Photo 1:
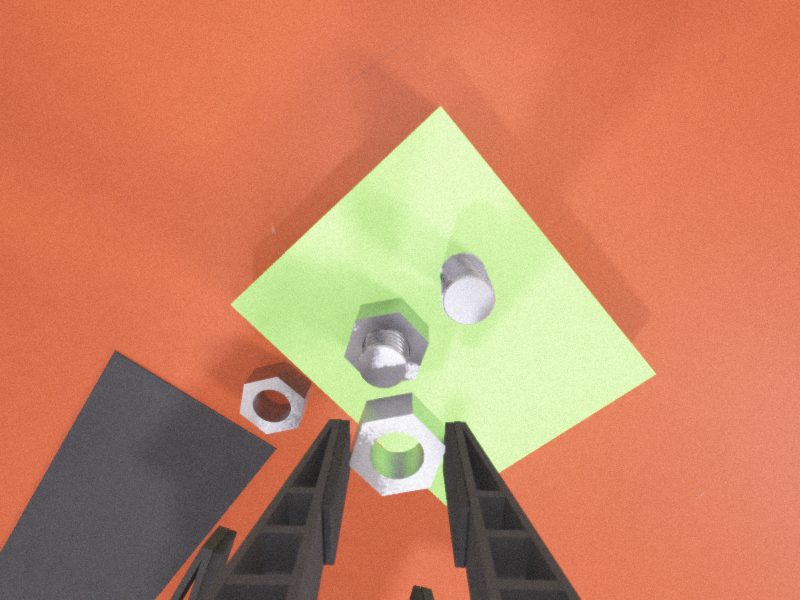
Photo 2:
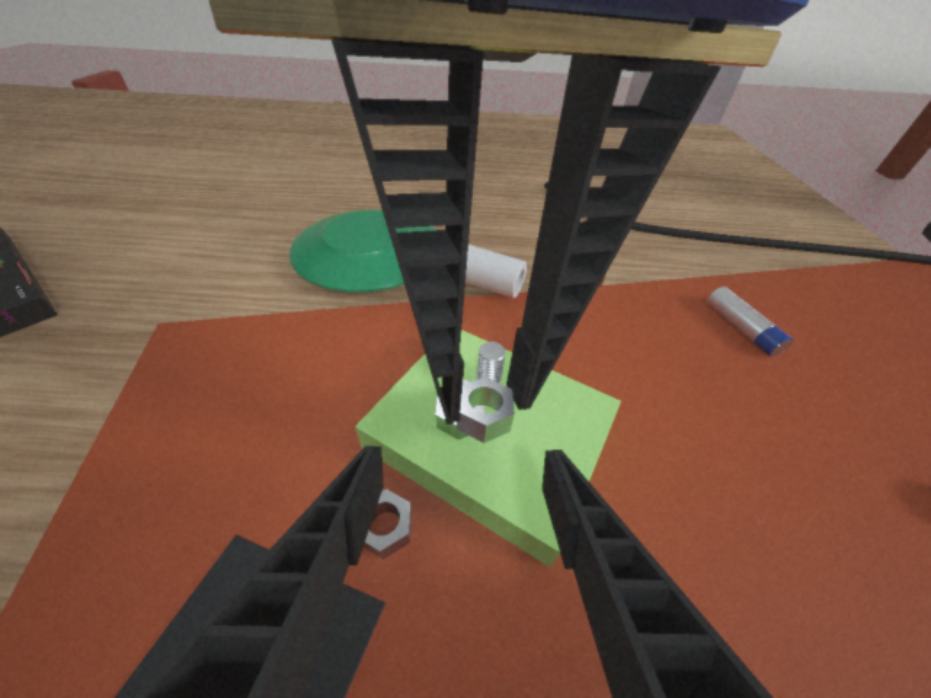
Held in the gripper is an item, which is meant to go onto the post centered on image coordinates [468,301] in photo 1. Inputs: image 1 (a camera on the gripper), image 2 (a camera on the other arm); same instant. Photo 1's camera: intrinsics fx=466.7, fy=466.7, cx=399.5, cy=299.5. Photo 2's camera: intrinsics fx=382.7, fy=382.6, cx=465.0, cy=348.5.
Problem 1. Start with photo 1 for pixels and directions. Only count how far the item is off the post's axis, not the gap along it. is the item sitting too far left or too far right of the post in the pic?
too far left
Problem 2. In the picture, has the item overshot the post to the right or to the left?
It has overshot to the left.
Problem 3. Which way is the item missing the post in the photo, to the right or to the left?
It's missing it to the left.
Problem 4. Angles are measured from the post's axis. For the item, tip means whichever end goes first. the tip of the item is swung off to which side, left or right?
left
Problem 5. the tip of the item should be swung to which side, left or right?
right
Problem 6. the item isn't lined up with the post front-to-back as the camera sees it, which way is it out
back, away from the camera
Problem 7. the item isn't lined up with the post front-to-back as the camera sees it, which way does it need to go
forward, toward the camera
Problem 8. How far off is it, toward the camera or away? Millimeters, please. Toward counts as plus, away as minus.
-32.6 mm
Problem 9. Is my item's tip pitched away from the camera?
Yes.
